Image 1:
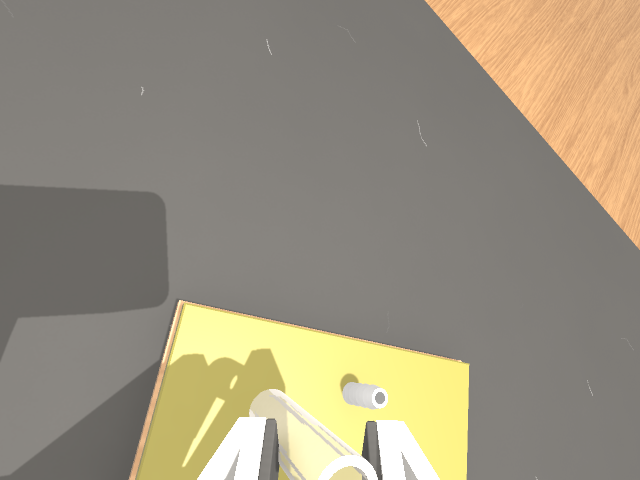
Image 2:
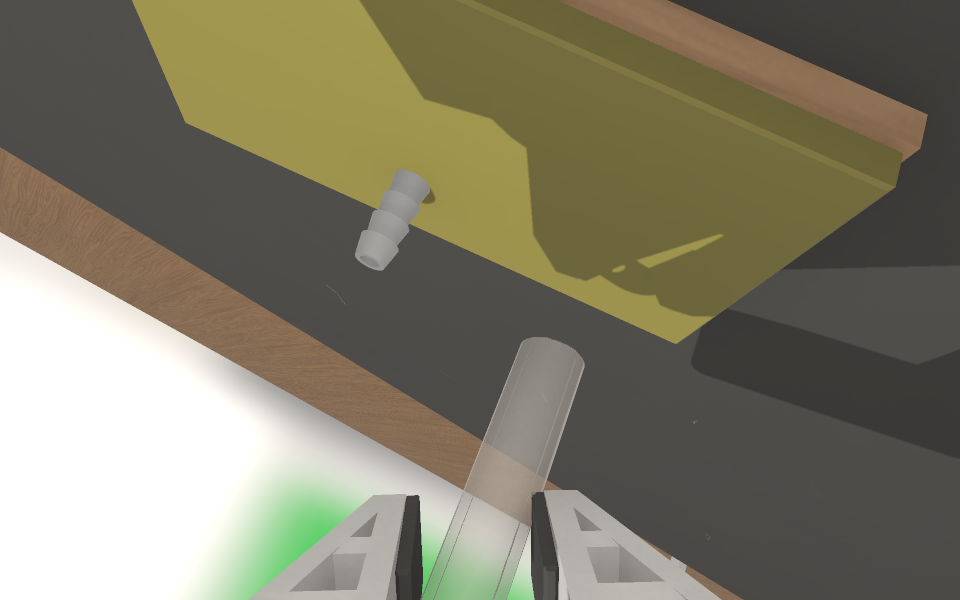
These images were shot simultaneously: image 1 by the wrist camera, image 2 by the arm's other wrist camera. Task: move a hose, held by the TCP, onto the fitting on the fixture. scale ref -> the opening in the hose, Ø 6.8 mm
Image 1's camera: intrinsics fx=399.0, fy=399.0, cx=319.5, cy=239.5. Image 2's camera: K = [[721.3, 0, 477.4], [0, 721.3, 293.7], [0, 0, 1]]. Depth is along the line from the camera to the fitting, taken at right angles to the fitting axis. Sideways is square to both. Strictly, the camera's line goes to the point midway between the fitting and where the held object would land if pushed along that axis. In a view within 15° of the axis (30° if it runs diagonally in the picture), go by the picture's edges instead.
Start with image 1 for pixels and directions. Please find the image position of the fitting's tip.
(380, 398)
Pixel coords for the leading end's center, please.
(270, 410)
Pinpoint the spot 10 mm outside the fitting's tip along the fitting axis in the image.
(402, 401)
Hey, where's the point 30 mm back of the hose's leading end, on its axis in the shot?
(318, 463)
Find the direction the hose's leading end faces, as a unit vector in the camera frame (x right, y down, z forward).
[-0.37, 0.12, 0.92]
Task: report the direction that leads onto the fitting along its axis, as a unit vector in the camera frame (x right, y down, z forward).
[-0.41, 0.25, 0.88]
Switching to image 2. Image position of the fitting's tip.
(369, 261)
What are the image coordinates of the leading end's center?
(552, 354)
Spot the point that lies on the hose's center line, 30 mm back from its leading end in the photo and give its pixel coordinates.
(479, 557)
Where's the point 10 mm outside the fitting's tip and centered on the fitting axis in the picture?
(339, 316)
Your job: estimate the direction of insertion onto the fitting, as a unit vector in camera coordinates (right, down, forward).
[0.39, -0.84, 0.37]
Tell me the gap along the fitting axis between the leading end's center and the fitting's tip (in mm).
3.7 mm
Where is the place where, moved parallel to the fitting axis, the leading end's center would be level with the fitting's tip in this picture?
(561, 332)
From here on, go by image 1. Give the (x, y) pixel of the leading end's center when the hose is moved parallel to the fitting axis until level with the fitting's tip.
(265, 408)
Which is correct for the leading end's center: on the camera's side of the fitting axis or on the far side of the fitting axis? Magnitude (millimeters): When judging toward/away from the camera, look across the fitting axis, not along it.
Camera's side, 30.4 mm
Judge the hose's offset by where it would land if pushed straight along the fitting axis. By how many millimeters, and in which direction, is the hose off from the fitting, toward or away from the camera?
30.4 mm toward the camera
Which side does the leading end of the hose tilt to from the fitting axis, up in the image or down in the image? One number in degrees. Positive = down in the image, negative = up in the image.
-8
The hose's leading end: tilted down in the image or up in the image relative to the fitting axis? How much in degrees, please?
Up, 8 degrees
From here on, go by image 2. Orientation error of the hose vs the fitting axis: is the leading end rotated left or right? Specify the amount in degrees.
Left, 1 degree
